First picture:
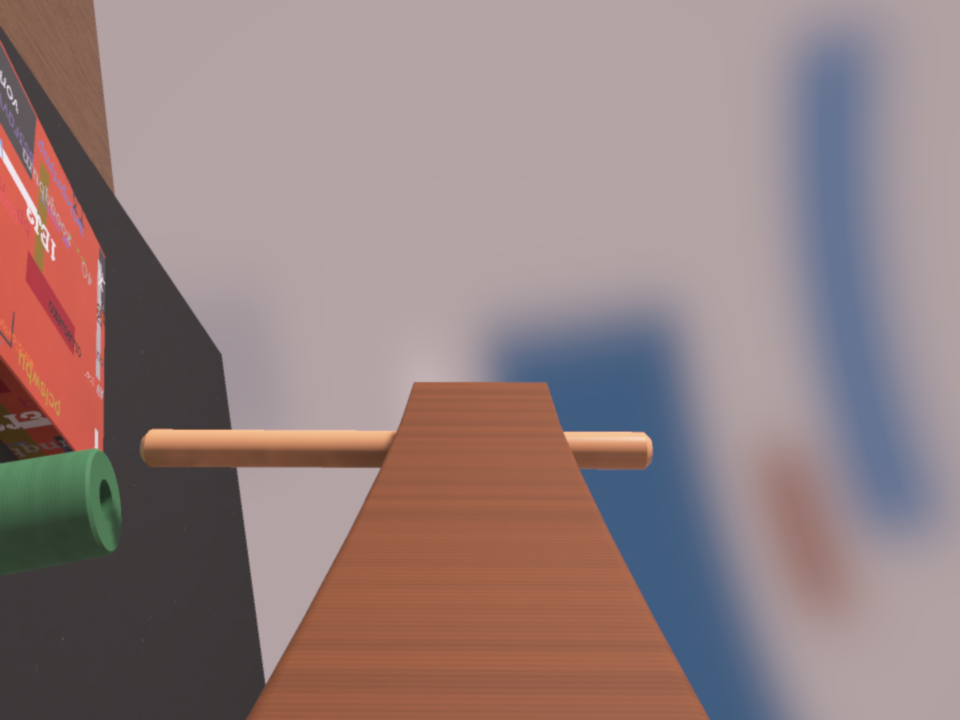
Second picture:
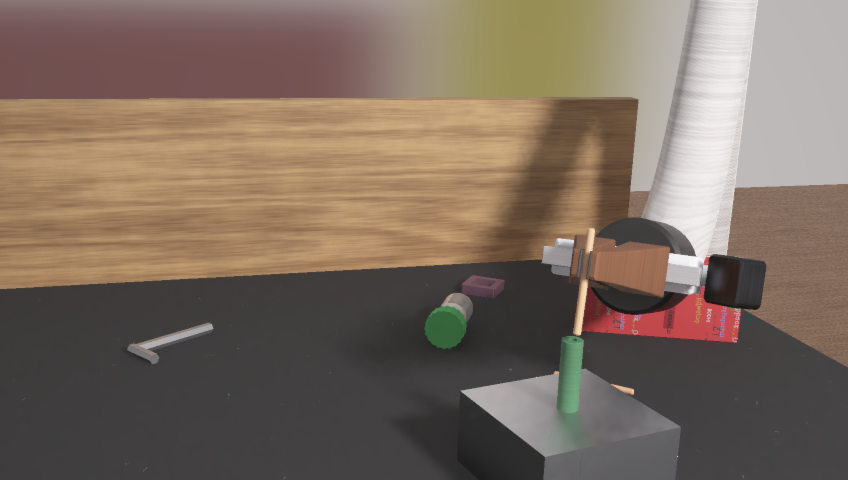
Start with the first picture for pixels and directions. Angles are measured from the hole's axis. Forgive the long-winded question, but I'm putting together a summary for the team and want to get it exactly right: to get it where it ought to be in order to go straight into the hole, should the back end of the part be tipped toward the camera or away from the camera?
Away
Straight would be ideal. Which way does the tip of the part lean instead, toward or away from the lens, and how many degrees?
Away from the lens, 11°
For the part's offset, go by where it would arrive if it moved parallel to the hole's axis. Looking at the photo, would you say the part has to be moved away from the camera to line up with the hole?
No
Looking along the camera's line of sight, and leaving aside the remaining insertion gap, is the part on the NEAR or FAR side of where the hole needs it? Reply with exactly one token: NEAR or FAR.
FAR
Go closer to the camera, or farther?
Closer.
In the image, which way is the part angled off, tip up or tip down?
Tip up
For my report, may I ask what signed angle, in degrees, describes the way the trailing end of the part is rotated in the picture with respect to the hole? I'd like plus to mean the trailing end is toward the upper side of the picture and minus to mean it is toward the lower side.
-10°
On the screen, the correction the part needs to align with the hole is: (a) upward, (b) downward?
(b) downward
